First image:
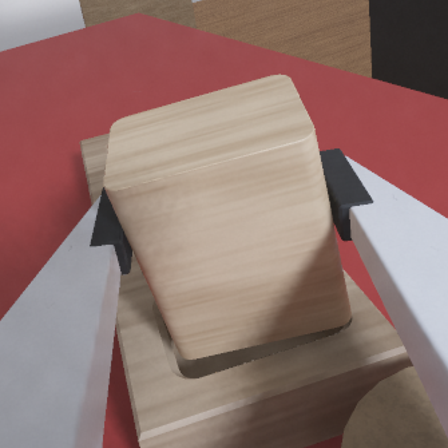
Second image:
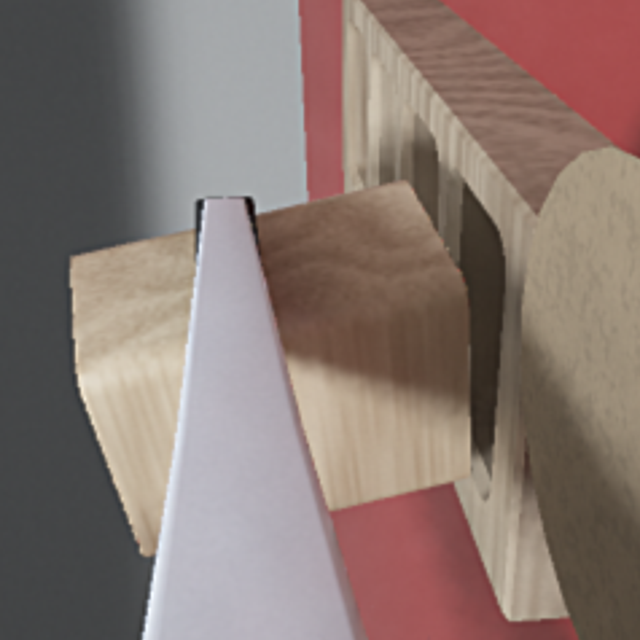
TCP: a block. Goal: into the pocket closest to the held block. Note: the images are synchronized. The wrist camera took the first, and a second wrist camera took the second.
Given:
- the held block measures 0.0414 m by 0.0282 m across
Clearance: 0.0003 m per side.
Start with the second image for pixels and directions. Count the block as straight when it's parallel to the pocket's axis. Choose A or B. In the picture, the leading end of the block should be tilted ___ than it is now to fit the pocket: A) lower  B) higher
A

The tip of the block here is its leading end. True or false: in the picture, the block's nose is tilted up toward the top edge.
True

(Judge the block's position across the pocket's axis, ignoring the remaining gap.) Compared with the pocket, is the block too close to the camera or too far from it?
Too close

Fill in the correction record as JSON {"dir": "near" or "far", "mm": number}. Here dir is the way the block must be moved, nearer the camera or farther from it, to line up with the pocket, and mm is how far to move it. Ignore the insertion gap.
{"dir": "far", "mm": 3.5}

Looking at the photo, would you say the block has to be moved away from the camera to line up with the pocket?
Yes
